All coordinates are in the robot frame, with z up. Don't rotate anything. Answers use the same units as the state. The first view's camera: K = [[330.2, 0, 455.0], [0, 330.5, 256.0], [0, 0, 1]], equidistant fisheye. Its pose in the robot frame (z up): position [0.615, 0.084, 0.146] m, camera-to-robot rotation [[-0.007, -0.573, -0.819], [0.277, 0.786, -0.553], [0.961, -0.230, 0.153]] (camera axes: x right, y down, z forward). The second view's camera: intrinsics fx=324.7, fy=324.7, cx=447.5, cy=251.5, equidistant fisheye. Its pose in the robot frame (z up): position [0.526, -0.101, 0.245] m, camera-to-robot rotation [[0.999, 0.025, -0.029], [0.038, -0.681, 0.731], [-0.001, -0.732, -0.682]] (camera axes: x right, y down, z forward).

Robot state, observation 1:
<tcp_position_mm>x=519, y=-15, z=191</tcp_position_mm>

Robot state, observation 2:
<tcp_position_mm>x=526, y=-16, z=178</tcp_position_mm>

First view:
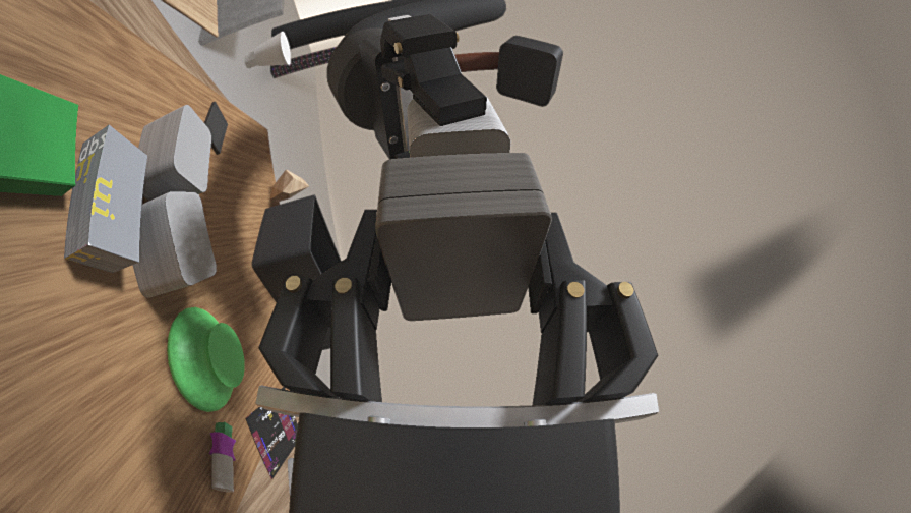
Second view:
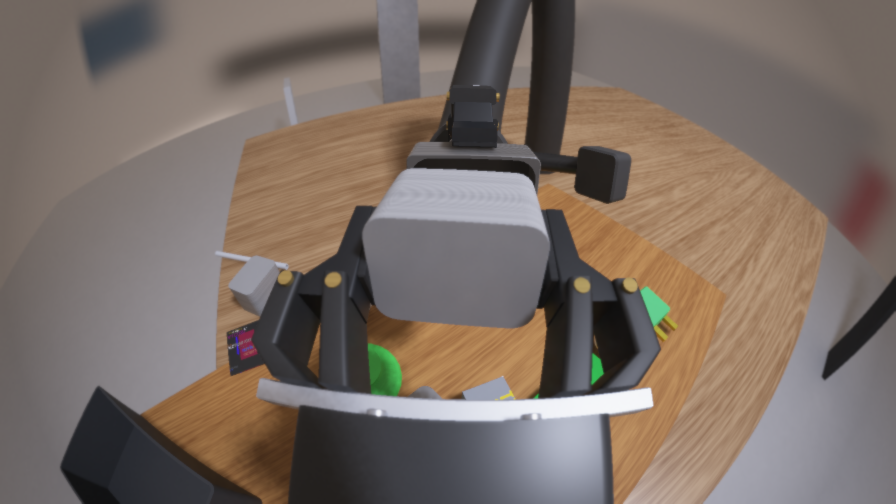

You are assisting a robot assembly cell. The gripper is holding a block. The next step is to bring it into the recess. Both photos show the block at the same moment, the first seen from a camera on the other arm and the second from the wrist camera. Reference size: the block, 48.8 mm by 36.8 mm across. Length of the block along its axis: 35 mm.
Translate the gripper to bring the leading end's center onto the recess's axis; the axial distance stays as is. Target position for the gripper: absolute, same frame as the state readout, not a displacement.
x=530, y=-17, z=175
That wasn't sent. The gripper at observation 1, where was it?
x=519, y=-15, z=191
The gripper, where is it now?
x=526, y=-16, z=178
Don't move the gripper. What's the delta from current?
x=0, y=0, z=0
